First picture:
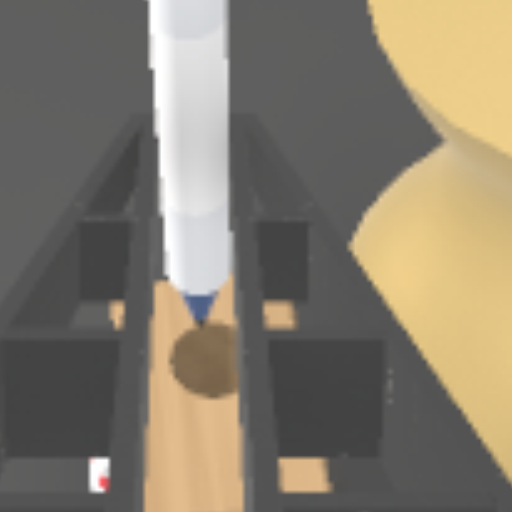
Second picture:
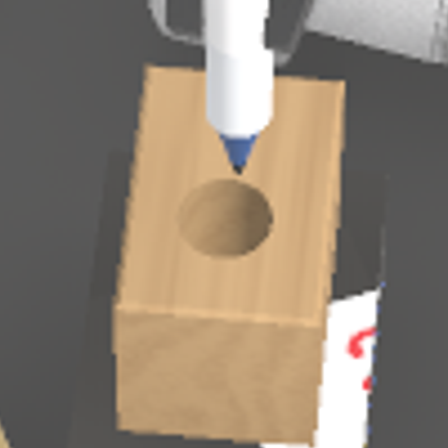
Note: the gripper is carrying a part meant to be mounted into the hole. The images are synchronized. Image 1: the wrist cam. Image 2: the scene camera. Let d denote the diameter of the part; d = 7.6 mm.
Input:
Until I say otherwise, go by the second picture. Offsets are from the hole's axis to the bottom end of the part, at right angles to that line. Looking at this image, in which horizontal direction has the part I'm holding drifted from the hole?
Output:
To the right.

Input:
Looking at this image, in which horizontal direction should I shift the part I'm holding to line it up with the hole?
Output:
To the left.

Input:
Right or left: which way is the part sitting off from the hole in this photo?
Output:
right
